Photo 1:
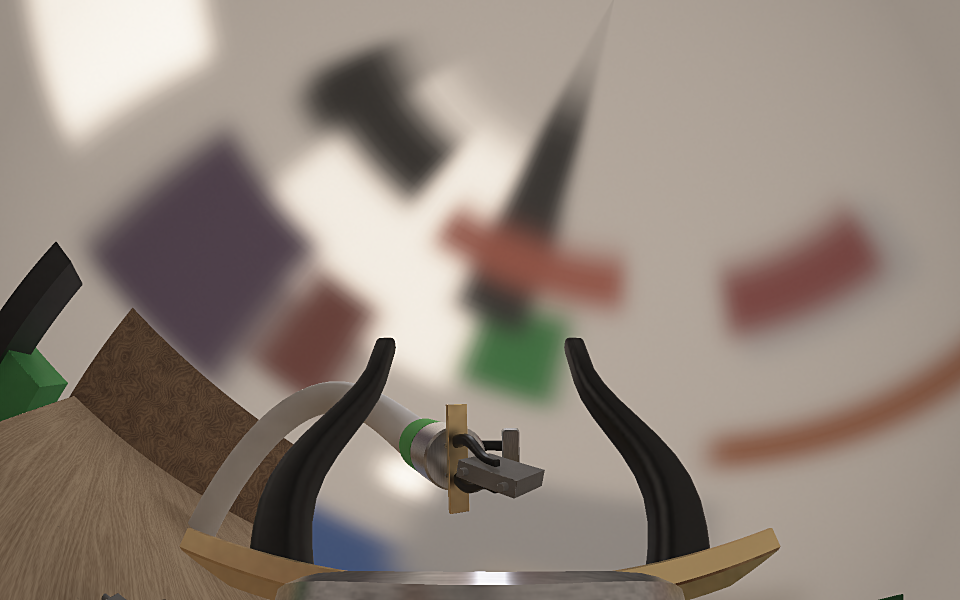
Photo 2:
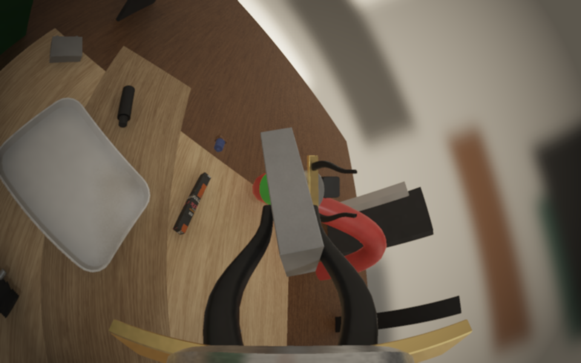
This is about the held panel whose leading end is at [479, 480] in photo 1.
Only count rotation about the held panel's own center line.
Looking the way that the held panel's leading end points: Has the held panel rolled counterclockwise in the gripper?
yes

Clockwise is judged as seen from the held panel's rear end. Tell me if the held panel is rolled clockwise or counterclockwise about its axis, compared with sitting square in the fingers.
counterclockwise
